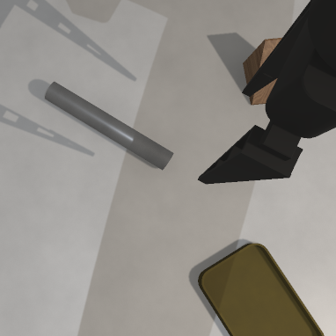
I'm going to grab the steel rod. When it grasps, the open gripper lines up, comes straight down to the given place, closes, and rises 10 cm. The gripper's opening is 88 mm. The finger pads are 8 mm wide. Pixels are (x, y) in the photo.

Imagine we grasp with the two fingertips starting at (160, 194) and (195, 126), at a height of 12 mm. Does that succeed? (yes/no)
no
